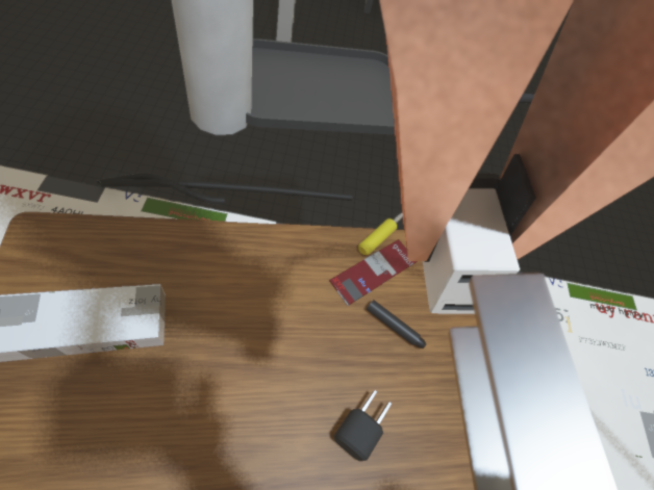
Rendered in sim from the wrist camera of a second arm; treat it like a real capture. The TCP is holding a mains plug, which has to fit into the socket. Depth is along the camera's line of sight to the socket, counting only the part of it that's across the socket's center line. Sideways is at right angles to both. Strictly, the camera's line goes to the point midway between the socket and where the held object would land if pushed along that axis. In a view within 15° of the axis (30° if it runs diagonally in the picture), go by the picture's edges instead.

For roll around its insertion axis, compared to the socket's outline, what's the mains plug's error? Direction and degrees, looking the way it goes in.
Counterclockwise 6°
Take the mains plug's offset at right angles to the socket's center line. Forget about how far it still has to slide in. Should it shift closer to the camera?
No
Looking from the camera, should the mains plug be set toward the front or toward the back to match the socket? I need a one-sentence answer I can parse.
It should be set toward the back.
